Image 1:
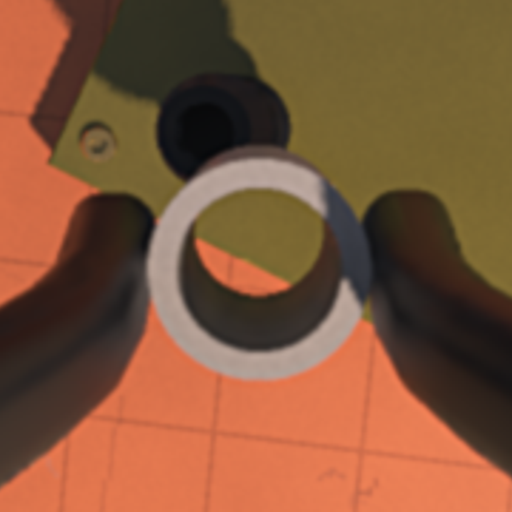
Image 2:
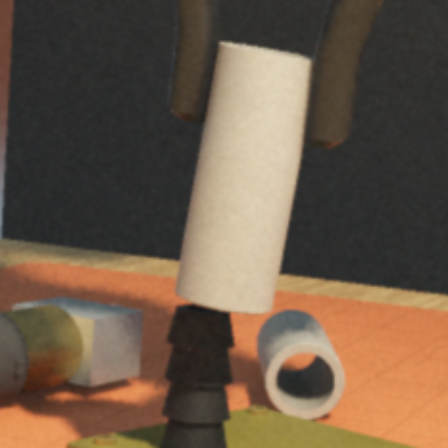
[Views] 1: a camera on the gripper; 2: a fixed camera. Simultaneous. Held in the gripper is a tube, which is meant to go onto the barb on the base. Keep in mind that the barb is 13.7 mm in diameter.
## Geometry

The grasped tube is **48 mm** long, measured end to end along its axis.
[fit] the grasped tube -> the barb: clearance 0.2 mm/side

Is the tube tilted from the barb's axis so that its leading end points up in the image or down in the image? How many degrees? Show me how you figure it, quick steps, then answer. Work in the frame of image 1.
Leading end at x=258, y=230
30 mm back along its center line: x=259, y=252
If it were straight, that would be at x=221, y=253
The difference has a component of 0.5 px up in the image
At about 10.61 px/mm, that's 0.5 / 10.61 = 0.0 mm
Its rear end leans asin(0.0 / 30) = 0° that way
So: 0°
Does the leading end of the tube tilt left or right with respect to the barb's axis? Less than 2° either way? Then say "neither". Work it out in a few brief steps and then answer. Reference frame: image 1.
Leading end at x=258, y=230
30 mm back along its center line: x=259, y=252
If it were straight, that would be at x=221, y=253
The difference has a component of 37.8 px right
At about 10.57 px/mm, that's 37.8 / 10.57 = 3.6 mm
Its rear end leans asin(3.6 / 30) = 7° that way, so its leading end points left
So: left
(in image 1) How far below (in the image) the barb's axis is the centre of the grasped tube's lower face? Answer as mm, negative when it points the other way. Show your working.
Leading end at x=258, y=230, barb at x=204, y=132
Gap along the axis ≈ 3.6 mm
Pushed straight on, it lands at x=262, y=228
Its miss has a component of 95.5 px down in the image
Scale that way ≈ 8.94 px/mm
Offset = 95.5 / 8.94 = 10.7 mm
So: 10.7
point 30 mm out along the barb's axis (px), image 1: x=158, y=138
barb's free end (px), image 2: x=202, y=308
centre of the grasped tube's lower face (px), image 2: x=222, y=301
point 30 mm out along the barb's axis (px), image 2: x=212, y=156
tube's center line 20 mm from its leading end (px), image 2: x=242, y=198
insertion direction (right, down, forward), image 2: [-0.06, 0.99, 0.08]
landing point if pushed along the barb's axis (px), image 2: x=221, y=320
